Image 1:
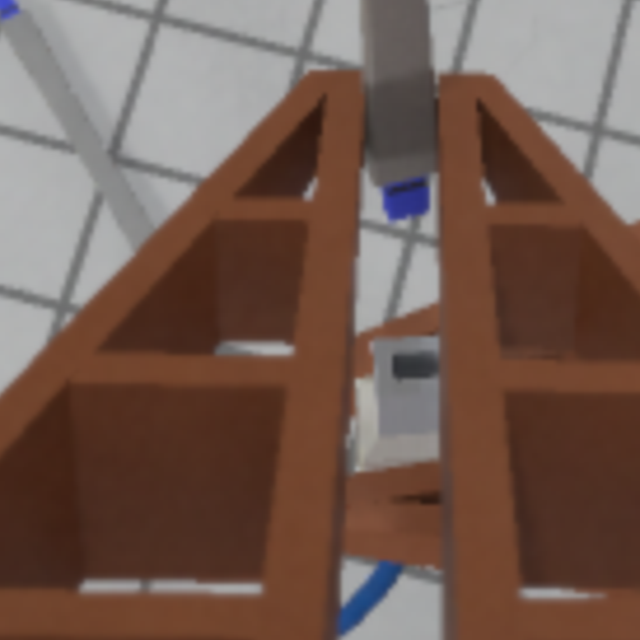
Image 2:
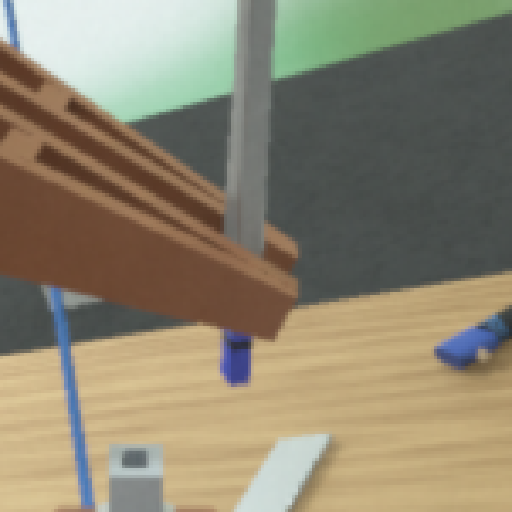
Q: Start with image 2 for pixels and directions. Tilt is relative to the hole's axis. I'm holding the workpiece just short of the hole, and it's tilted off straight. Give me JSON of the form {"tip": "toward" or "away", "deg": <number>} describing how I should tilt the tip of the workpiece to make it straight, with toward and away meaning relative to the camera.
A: {"tip": "away", "deg": 2.5}
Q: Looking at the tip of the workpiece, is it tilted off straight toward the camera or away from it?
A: Toward
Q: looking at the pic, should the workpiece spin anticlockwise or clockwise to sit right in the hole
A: clockwise
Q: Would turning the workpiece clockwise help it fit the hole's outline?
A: Yes.
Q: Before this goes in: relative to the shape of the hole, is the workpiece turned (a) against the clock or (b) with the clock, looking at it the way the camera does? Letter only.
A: a
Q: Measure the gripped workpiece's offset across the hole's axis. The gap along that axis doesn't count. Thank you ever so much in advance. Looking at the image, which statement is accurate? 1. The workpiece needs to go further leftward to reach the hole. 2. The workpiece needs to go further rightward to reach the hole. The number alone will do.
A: 1
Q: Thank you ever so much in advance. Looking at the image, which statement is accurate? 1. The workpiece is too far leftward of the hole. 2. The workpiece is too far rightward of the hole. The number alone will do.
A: 2
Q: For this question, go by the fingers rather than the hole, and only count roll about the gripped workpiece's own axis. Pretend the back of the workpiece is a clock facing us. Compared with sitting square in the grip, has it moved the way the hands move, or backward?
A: It has moved backward, 16.6°.
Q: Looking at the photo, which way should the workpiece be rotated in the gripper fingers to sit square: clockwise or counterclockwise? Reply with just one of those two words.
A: clockwise
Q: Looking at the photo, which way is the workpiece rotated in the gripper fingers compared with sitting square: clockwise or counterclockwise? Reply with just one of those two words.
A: counterclockwise
